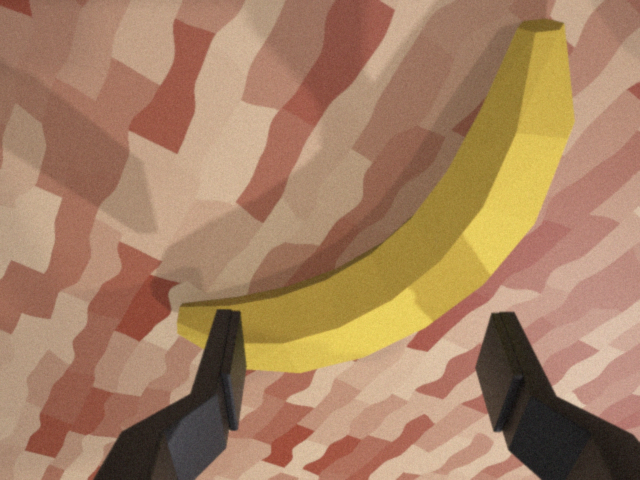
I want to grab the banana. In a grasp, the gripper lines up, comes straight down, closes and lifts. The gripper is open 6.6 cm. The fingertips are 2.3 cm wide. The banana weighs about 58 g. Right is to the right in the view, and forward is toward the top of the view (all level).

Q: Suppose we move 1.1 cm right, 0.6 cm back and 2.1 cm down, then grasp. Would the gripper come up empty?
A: Yes.

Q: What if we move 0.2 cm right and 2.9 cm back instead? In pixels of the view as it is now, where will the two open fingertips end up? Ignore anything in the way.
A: [258, 402] and [470, 403]
